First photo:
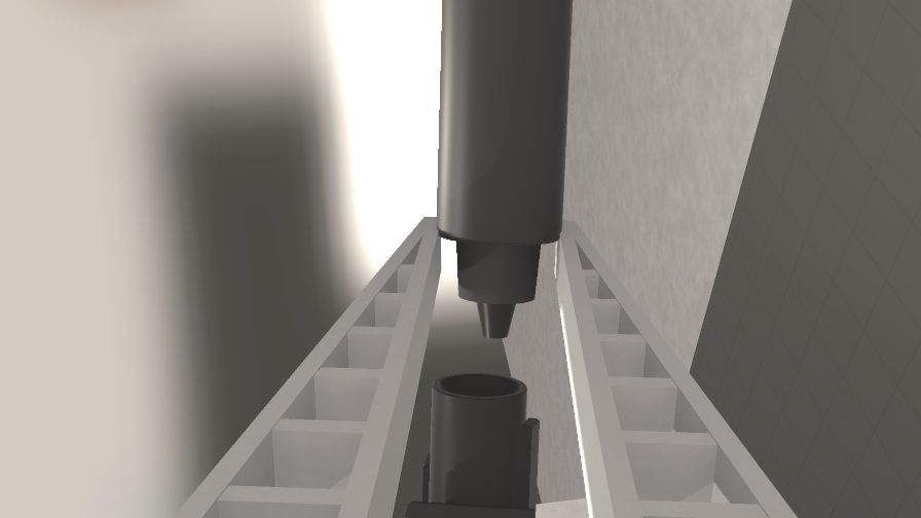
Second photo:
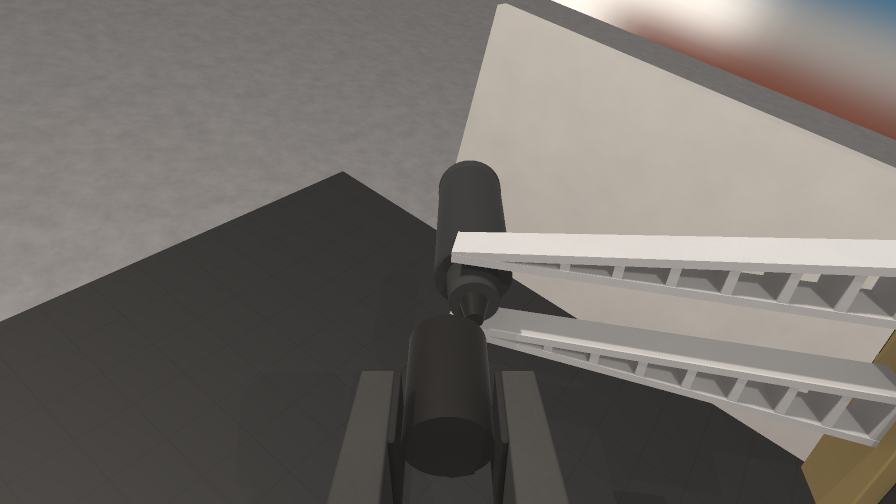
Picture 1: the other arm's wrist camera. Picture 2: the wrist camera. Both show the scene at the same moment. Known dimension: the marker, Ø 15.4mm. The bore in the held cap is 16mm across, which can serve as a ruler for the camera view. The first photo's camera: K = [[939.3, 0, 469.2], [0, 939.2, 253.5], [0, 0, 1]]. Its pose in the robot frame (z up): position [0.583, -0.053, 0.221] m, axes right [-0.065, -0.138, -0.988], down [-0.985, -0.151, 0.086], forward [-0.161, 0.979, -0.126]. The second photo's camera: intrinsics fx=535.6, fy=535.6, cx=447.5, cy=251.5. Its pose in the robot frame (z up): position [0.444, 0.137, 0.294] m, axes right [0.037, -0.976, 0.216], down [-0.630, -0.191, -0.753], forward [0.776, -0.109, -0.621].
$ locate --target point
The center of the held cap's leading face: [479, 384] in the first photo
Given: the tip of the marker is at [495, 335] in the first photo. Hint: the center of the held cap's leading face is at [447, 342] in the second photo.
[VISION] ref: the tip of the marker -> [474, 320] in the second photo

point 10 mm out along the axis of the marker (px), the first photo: [493, 388]
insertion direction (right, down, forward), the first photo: [0.03, -0.99, -0.15]

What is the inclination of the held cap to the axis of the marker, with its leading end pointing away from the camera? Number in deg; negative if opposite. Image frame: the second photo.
0
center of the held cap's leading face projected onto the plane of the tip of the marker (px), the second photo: [448, 311]

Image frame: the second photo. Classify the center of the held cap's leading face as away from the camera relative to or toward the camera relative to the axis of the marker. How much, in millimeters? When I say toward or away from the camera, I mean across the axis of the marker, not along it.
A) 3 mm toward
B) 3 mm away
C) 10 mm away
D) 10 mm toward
A

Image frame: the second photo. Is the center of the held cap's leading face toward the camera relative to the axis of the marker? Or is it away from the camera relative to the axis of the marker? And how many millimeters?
toward, 3 mm
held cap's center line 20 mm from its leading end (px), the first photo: [476, 484]
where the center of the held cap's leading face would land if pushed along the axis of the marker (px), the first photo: [481, 326]
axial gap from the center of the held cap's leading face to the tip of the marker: 11 mm
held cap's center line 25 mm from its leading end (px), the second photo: [447, 429]
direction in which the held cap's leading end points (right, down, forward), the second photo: [0.00, -0.55, 0.83]
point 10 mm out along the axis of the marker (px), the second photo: [475, 347]
